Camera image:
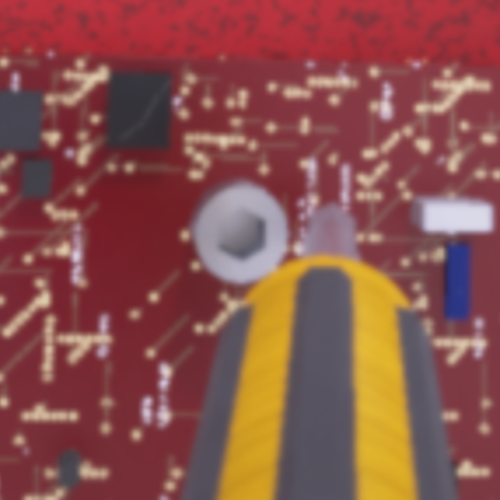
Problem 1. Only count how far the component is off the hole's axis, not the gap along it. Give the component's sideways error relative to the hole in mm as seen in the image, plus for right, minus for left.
+11 mm
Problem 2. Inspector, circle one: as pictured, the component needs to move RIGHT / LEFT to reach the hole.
Left
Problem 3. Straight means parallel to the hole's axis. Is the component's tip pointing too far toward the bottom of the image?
No
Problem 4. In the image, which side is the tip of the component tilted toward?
Right
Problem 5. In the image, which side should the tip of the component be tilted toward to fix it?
Left
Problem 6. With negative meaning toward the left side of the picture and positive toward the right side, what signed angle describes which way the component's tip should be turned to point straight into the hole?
-10°
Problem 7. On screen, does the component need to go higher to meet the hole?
No
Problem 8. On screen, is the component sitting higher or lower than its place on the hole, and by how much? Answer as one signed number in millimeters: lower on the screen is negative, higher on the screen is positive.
+2 mm
